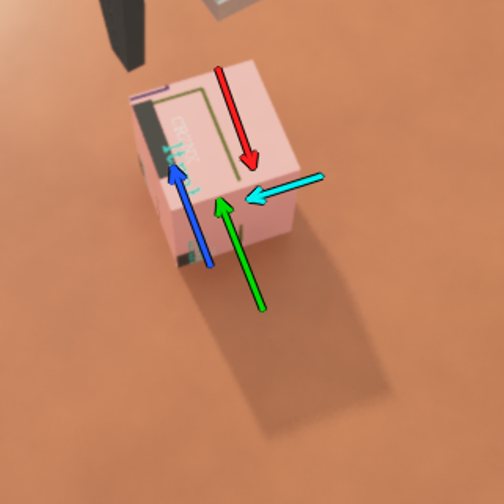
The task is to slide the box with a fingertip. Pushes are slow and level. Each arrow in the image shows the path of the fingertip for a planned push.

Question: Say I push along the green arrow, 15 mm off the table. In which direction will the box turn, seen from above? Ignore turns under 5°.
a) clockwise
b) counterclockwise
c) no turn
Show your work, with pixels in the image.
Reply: The push goes from (262, 309) to (219, 200).
In the image, it goes mostly up.
The center of mass is at (213, 167). Projected to the push's height, it's at (214, 183).
The push's line passes through the center of mass.
Pushing up, through the center of mass, slides it with almost no turn.
Answer: c
